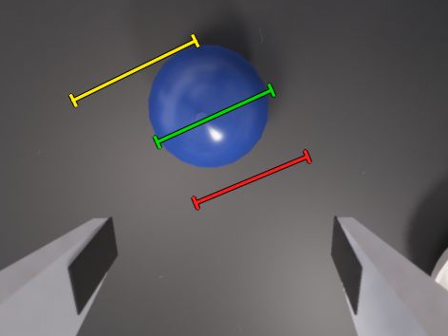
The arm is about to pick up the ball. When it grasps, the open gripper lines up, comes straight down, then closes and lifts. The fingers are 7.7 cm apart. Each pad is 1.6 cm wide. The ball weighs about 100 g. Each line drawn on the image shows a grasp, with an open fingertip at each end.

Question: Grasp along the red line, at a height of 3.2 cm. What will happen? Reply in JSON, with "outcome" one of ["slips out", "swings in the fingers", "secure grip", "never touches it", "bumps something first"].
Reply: {"outcome": "never touches it"}
